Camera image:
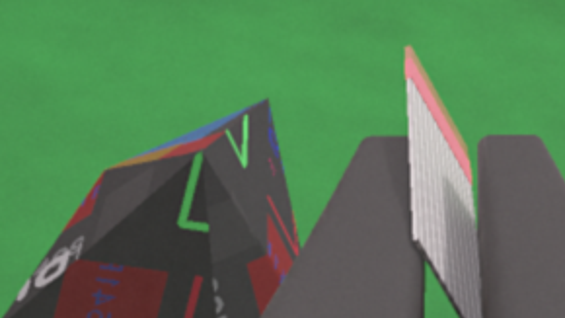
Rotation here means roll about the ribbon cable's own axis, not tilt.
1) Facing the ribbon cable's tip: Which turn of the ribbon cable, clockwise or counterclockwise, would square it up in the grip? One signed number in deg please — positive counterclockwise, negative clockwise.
+27
